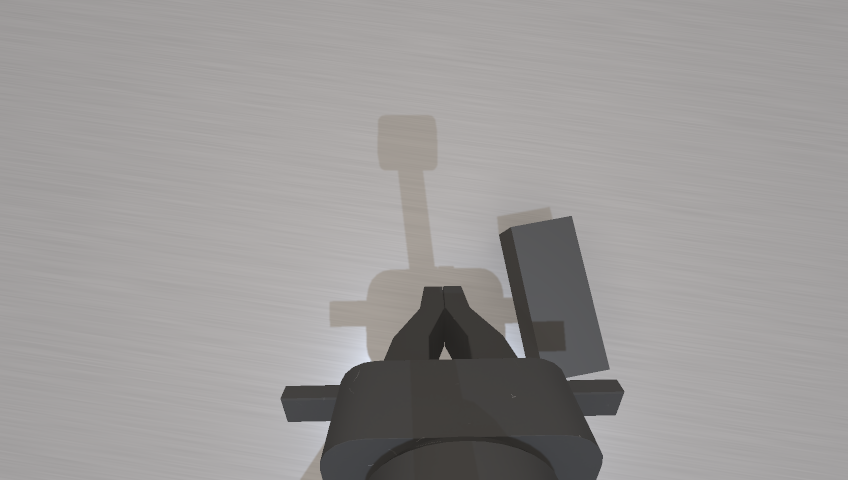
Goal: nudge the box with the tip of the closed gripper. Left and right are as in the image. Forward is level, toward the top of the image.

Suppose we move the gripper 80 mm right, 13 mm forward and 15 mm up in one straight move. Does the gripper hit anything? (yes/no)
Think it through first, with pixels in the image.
Path of the gripper's tip: (442, 305) to (616, 279)
Height above the table: 22 mm to 37 mm
After 34 mm, a finger hits the box at (527, 299).
Answer: yes
